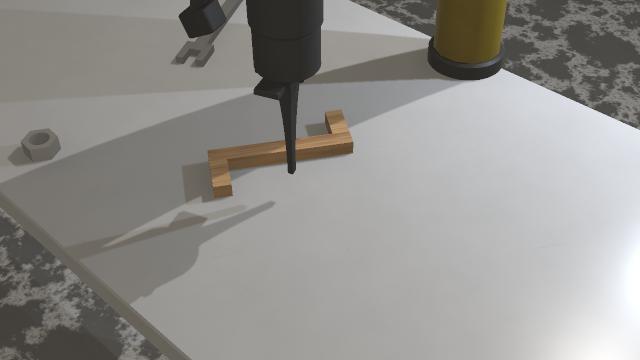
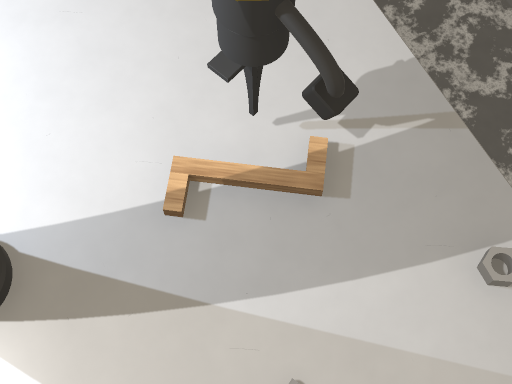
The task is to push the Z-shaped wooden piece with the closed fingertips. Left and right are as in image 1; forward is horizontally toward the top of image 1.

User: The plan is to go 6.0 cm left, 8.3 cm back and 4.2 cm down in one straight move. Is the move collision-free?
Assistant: No
